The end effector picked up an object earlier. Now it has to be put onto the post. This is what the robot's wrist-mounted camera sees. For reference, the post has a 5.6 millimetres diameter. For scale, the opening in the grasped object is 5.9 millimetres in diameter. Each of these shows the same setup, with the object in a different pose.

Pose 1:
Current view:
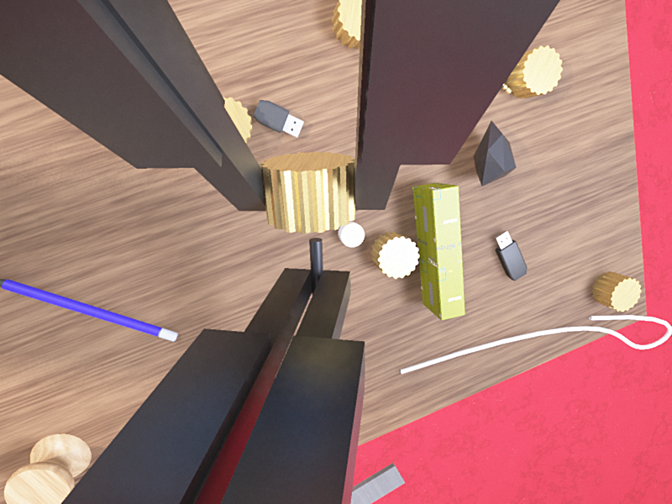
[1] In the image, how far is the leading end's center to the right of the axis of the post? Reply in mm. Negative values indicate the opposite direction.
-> -1.2

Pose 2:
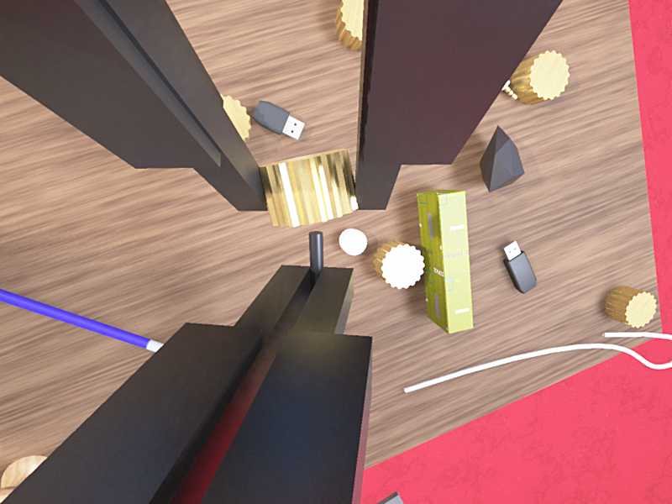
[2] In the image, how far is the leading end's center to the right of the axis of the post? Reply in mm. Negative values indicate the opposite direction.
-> 0.0
